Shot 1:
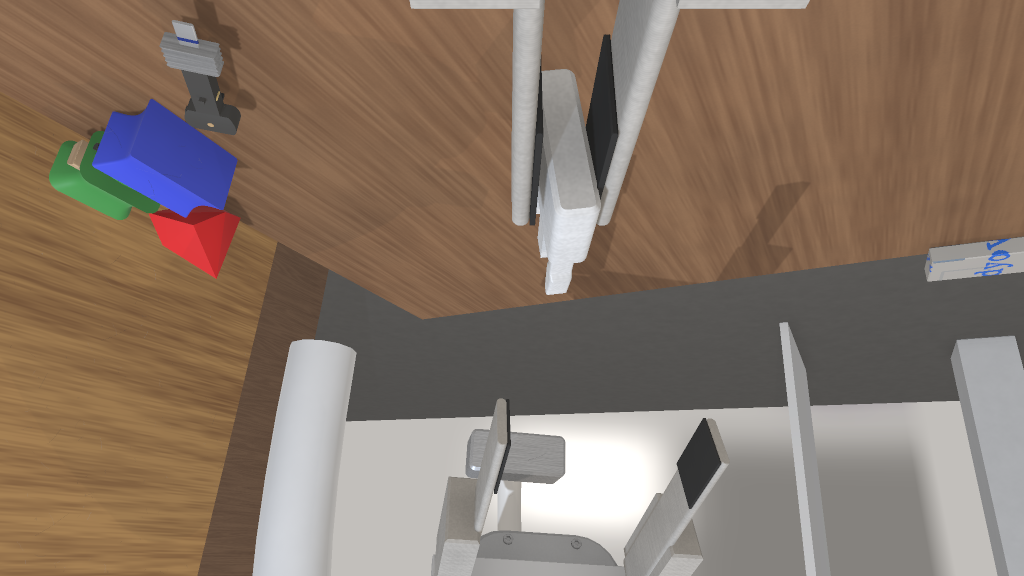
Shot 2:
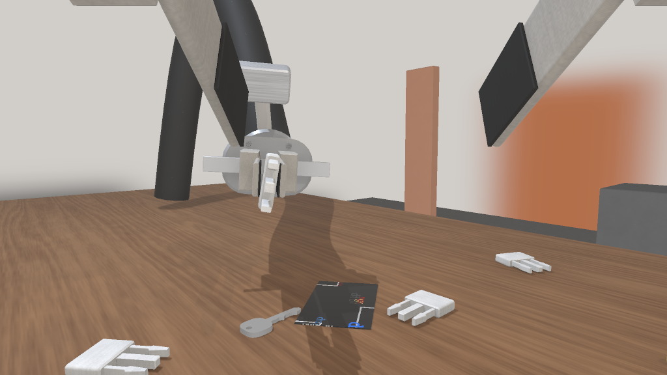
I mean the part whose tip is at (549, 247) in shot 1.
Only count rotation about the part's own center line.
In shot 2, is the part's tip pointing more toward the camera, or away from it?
toward

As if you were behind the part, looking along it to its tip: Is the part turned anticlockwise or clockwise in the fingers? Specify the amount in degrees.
7° anticlockwise

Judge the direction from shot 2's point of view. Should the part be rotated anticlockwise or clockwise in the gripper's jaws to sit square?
anticlockwise

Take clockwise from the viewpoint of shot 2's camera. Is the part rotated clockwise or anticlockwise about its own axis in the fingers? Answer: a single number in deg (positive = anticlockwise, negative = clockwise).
-7
